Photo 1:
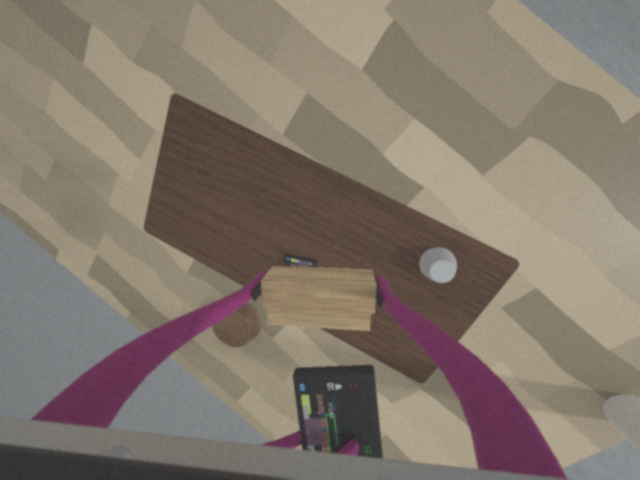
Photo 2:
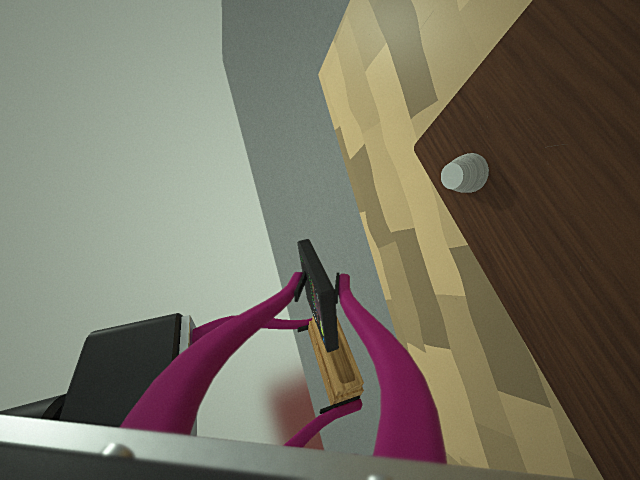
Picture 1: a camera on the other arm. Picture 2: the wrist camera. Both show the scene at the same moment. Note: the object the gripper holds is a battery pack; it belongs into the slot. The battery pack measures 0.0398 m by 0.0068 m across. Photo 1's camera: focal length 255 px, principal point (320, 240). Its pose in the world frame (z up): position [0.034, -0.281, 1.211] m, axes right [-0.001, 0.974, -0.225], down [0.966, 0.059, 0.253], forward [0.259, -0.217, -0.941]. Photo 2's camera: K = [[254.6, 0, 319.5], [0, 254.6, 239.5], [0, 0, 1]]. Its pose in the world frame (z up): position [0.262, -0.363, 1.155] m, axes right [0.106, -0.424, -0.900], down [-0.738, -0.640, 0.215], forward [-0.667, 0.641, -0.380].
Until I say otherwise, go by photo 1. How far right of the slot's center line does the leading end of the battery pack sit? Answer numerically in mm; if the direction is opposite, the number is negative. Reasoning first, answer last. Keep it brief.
Leading end at (332, 368), slot at (319, 318)
Gap along the axis ≈ 21.3 mm
Pushed straight in, it lands at (333, 330)
Its miss has a component of 14.1 px right
Scale that way ≈ 2.05 px/mm
Offset = 14.1 / 2.05 = 6.9 mm
=> 6.9

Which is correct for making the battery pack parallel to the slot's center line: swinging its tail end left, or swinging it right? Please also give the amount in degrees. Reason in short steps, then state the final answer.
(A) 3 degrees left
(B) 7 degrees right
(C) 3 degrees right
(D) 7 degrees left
Leading end at (332, 368)
30 mm back along its center line: (339, 425)
If it were straight, that would be at (331, 417)
The difference has a component of 7.1 px right
At about 1.97 px/mm, that's 7.1 / 1.97 = 3.6 mm
Its tail end leans asin(3.6 / 30) = 7° that way, so its leading end points left
=> D

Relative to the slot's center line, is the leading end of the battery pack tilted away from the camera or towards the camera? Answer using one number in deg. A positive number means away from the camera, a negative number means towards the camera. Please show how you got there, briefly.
Leading end at (332, 368)
30 mm back along its center line: (339, 425)
If it were straight, that would be at (331, 417)
The difference has a component of 8.4 px towards the camera
At about 1.84 px/mm, that's 8.4 / 1.84 = 4.6 mm
Its tail end leans asin(4.6 / 30) = 9° that way, so its leading end points away from the camera
=> 9

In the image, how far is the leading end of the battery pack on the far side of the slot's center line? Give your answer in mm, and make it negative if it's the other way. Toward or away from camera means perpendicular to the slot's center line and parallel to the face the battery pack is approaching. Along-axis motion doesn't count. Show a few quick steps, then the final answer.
Photo 1: leading end at (332, 368), slot at (319, 318)
Photo 2: leading end at (321, 321), slot at (336, 346)
Let g be the gap along the axis, d the offset away from photo 1's camera, and s the offset to the right in photo 1
s ≈ 6.9 mm
In photo 1 it looks 23.5 mm out along the axis: 0.85 g - 0.52 d + 0.02 s = 23.5
In photo 2 it looks -12.3 mm across the axis (right is positive): 0.84 d - 0.54 s = -12.3
Solving: g = 21.2 mm, d = -10.2 mm
=> -10.2

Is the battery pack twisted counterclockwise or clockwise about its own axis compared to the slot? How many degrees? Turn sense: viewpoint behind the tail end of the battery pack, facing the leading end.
0 degrees

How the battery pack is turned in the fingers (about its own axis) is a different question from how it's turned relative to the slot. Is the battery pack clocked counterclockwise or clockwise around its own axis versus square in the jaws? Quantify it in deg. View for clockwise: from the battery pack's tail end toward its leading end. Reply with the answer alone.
Counterclockwise, 24 degrees
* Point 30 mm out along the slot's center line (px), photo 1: (319, 368)
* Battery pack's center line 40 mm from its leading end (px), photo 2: (315, 272)
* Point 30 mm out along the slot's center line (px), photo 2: (343, 321)
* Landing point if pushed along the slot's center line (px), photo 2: (318, 338)
